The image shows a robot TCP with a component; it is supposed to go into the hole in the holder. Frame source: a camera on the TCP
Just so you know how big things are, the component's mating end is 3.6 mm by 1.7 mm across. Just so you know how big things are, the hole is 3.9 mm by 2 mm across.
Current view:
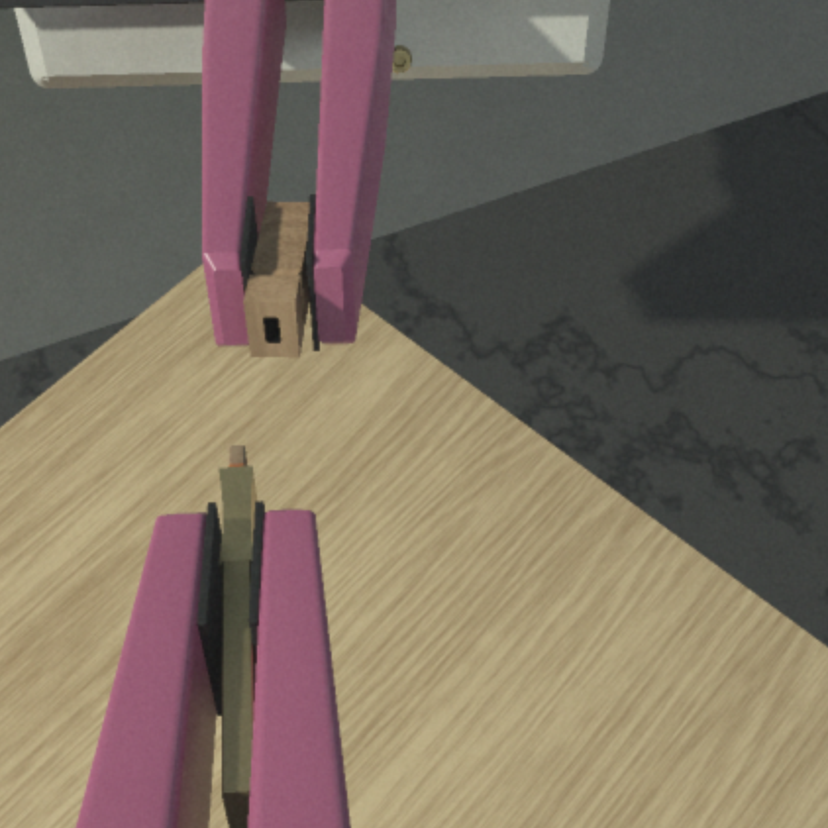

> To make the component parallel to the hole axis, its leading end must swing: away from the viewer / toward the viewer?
Toward
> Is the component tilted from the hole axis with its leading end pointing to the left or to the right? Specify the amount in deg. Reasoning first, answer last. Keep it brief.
Leading end at [238, 458]
30 mm back along its center line: [241, 684]
If it were straight, that would be at [189, 687]
The difference has a component of 49.5 px to the right
At about 11.49 px/mm, that's 49.5 / 11.49 = 4.3 mm
Its tail end leans asin(4.3 / 30) = 8° that way, so its leading end points to the left
Answer: 8° left
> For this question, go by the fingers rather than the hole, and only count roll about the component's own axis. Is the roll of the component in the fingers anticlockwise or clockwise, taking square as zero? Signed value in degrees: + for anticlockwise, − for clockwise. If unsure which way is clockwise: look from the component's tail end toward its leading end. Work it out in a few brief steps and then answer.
Across its leading end, its midline runs from [230, 458] to [246, 457]
Square in the fingers, that would run from [230, 458] to [246, 457]
So it's rolled about 0°
Answer: 0
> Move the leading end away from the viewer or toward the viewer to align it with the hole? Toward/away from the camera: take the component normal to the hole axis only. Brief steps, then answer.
Leading end at [238, 458], hole at [272, 330]
Gap along the axis ≈ 29.0 mm
Pushed straight in, it lands at [272, 295]
Its miss has a component of 33.7 px toward the viewer
Scale that way ≈ 6.85 px/mm
Offset = 33.7 / 6.85 = 4.9 mm
Answer: Away
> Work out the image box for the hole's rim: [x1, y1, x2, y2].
[262, 316, 281, 343]
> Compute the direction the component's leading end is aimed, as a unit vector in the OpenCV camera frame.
[-0.08, -0.76, 0.65]
